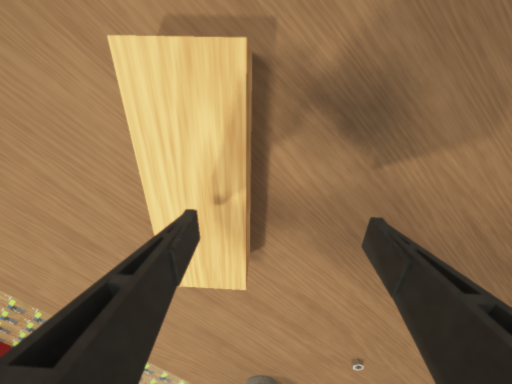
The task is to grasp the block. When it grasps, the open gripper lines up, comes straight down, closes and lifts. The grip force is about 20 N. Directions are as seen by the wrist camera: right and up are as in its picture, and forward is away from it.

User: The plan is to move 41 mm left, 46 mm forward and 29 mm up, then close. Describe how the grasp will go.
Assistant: It's held firmly, and lifts cleanly.

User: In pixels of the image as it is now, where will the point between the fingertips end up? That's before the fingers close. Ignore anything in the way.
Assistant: (217, 178)
